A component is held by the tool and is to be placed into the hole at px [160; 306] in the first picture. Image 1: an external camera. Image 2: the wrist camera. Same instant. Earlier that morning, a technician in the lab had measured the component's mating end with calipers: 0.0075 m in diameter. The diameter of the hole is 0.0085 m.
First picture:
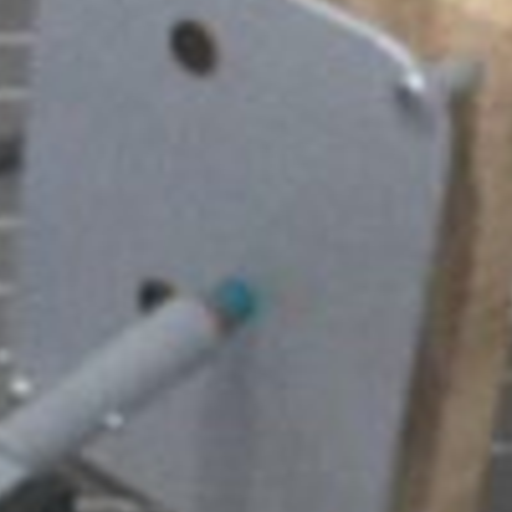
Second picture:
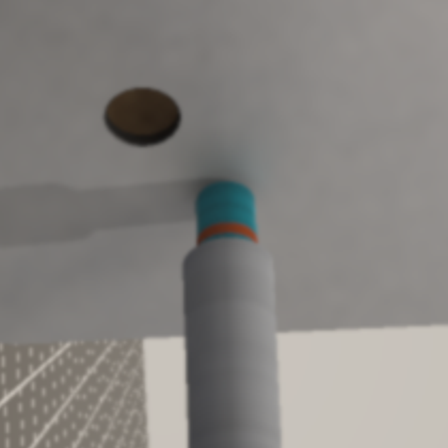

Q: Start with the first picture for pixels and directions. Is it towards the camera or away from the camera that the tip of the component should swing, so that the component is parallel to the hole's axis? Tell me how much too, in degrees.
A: towards, 1°

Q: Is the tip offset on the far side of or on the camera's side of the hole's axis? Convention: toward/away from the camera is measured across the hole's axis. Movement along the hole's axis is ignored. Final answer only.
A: camera's side

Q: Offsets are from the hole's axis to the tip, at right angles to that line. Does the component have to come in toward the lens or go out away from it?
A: out

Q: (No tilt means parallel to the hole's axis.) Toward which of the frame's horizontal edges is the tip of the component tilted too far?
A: Toward the top edge
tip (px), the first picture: [237, 297]
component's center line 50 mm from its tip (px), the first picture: [7, 460]
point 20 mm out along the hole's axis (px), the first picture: [65, 362]
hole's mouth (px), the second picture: [142, 118]
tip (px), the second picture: [225, 199]
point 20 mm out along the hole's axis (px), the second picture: [142, 248]
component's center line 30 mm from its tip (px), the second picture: [233, 410]
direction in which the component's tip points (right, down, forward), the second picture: [0.01, -0.83, 0.55]
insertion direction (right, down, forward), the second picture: [0.00, -0.80, 0.60]
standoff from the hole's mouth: 0 mm
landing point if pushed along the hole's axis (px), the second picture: [225, 197]
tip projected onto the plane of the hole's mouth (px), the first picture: [238, 296]

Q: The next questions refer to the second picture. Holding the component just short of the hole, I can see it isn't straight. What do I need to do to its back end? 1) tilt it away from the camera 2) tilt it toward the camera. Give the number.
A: 2

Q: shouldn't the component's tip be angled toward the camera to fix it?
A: no

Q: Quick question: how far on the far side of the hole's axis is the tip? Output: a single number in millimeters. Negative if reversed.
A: 14

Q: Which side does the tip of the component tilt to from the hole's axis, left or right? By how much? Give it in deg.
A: right, 1°

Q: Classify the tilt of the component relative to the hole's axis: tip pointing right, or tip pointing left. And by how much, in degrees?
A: right, 1°
